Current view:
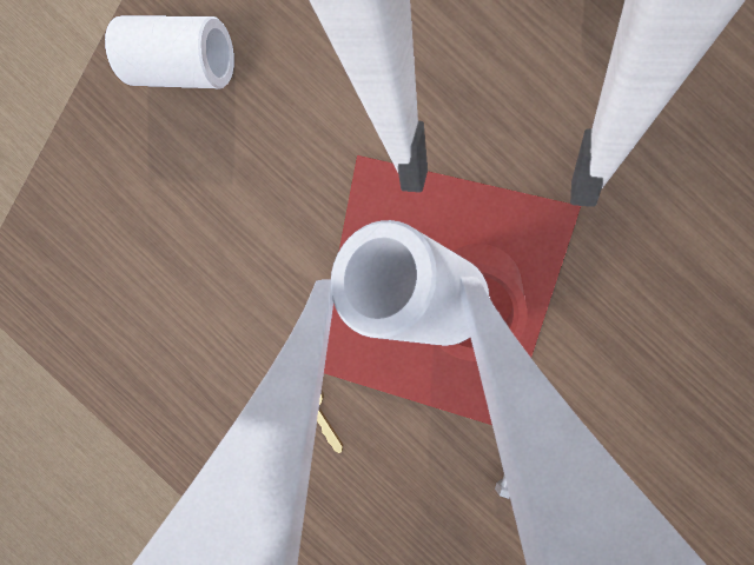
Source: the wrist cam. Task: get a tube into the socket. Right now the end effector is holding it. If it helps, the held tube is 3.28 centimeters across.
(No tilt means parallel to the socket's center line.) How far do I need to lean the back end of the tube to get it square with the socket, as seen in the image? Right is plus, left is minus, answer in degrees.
19°
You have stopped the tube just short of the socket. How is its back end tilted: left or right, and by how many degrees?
Left, 19°
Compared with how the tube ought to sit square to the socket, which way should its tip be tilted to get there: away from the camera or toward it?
Toward it
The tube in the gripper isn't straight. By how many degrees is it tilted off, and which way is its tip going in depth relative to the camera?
19°, tip away from the camera
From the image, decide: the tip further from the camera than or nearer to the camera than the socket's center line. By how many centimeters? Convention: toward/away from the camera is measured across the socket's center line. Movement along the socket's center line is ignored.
nearer, 1.22 cm
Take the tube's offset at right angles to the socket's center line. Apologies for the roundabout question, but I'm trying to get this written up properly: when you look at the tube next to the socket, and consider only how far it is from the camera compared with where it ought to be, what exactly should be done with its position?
Move it farther from the camera
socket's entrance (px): (473, 313)
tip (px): (444, 300)
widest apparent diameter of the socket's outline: 79 px
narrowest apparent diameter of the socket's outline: 73 px
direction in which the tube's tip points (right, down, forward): [0.47, 0.15, 0.87]
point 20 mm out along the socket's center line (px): (471, 328)
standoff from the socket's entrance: 3.15 cm
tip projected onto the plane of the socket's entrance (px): (452, 279)
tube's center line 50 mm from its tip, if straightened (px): (426, 350)
